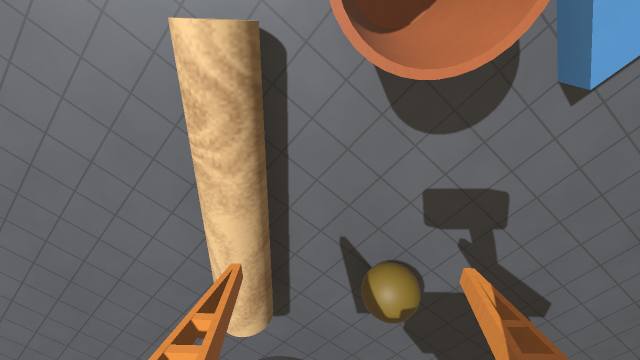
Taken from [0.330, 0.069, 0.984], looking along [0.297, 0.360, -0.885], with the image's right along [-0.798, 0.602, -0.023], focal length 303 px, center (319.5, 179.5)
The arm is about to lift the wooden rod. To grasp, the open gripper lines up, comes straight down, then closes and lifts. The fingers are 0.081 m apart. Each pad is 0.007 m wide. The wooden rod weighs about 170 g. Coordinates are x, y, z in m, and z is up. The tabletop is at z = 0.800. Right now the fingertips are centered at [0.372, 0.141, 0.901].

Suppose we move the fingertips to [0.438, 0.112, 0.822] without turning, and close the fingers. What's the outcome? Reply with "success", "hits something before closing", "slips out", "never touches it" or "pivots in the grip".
success

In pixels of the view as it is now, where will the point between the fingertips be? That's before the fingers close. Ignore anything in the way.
[229, 197]
